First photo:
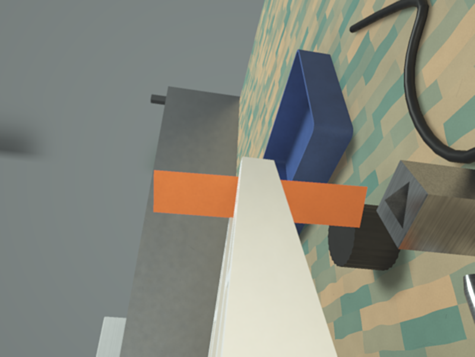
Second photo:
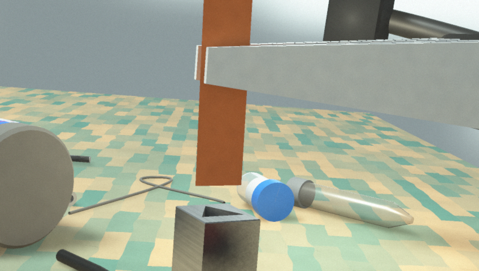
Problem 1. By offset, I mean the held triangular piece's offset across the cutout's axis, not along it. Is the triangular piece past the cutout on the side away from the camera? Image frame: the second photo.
No

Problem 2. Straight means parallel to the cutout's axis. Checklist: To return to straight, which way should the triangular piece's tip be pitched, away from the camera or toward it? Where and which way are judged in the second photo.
The tip should be pitched 6° toward the camera.

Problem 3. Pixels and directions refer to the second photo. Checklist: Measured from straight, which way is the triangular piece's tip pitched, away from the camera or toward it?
The tip is pitched 6° away from the camera.

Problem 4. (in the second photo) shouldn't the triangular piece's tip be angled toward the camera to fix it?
yes

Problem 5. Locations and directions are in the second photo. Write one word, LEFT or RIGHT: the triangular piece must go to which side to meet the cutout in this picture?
RIGHT

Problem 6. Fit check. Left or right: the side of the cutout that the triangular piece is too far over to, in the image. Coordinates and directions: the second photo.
Left

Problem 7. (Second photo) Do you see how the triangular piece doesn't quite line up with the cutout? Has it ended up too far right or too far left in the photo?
It's ended up too far left.
